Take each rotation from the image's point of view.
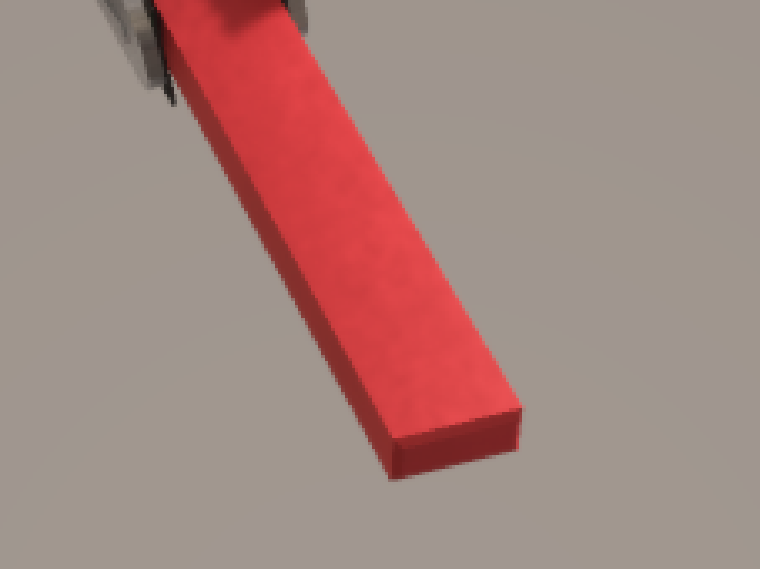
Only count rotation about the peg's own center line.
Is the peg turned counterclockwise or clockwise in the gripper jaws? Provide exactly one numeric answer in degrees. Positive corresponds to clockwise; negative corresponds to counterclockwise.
+10
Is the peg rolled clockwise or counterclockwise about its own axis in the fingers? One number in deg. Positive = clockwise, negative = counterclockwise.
+10
